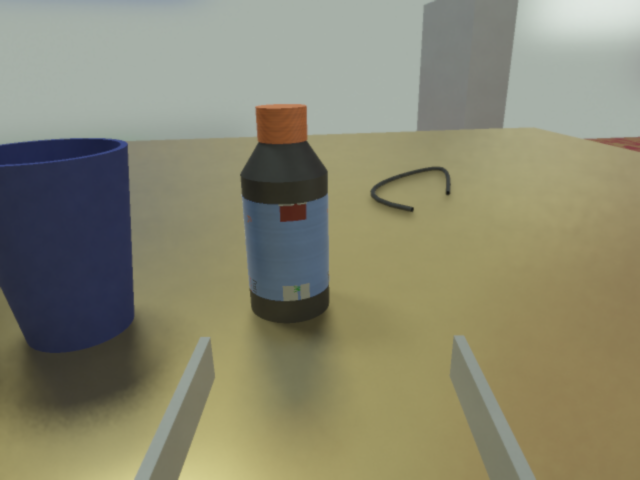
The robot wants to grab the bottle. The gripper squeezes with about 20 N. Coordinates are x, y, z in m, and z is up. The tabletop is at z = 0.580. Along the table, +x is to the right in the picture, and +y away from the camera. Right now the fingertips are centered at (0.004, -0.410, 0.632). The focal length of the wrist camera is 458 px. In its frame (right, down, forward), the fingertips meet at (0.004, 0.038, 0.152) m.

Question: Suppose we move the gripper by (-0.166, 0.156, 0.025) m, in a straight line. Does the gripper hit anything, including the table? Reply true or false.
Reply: true

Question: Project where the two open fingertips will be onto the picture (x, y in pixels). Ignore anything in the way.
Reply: (1, 181) and (124, 179)

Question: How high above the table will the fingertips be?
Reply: 0.077 m
